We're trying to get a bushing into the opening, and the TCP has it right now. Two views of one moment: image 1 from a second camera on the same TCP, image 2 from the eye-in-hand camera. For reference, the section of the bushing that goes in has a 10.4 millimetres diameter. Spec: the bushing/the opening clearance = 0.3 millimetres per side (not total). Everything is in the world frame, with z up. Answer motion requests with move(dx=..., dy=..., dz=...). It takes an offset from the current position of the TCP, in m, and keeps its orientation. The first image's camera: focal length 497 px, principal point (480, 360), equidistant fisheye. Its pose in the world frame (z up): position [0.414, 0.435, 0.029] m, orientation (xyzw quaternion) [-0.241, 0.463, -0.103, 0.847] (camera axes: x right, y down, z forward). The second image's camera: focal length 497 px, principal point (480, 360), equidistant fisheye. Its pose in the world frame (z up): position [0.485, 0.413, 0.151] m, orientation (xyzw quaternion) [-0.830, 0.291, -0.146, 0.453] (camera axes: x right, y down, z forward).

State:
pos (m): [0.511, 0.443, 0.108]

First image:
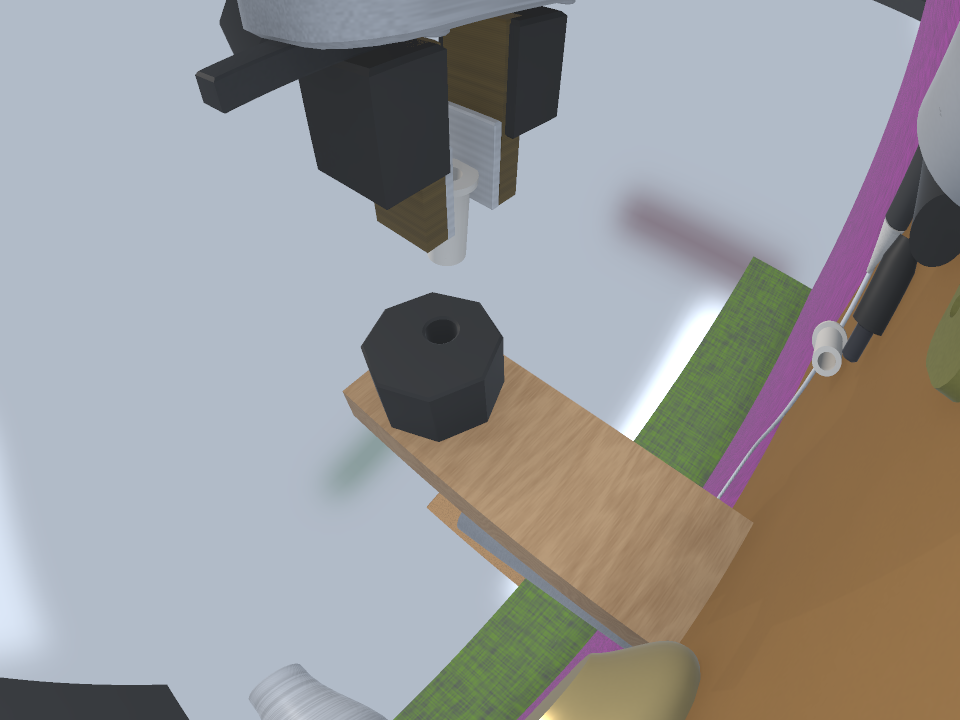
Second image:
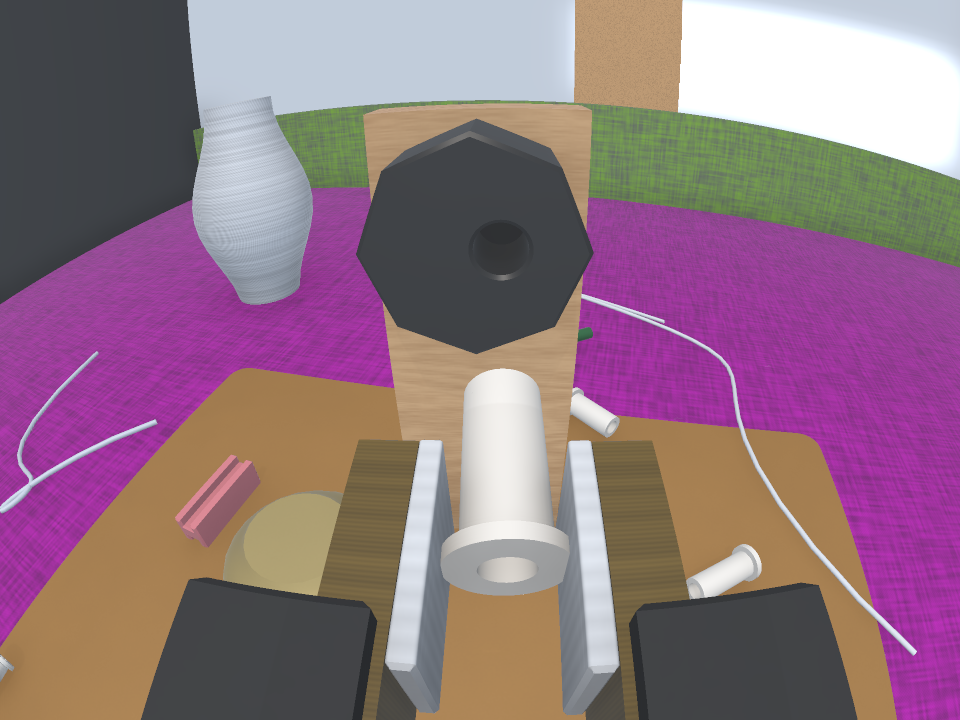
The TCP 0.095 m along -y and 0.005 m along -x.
move(dx=-0.005, dy=-0.095, dz=0.000)
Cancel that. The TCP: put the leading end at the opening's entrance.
move(dx=0.023, dy=0.028, dz=0.008)
